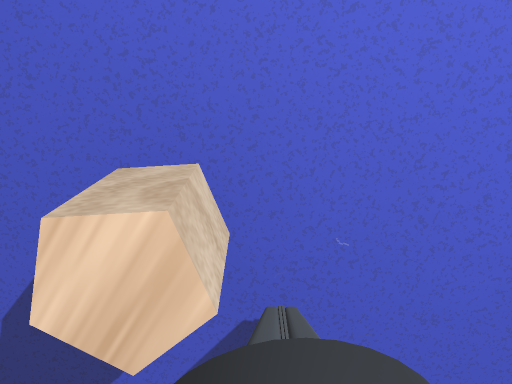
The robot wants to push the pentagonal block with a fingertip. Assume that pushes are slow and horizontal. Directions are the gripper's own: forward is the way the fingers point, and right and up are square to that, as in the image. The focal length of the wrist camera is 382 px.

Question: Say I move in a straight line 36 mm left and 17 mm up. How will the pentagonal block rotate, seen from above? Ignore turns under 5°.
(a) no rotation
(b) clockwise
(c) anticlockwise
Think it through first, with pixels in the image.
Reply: The push goes from [280, 327] to [164, 277].
In the image, it goes mostly left.
The center of mass is at [146, 247]. Projected to the push's height, it's at [158, 229].
The push's line passes below the center of mass.
Pushing left, below the center of mass, turns it clockwise.
Answer: b

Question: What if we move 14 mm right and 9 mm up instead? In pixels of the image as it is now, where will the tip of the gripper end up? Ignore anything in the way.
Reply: [326, 304]

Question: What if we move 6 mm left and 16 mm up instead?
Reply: [263, 281]

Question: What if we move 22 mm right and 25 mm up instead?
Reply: [356, 257]

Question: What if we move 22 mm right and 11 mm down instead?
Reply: [346, 355]
